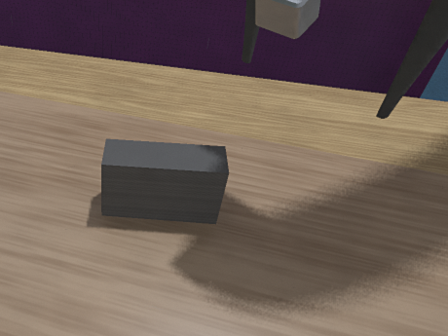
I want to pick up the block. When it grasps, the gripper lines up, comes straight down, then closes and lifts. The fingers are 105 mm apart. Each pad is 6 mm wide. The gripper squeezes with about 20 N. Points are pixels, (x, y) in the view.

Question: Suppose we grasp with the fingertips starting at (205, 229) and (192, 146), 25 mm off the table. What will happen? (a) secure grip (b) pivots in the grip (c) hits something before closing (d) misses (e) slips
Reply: a
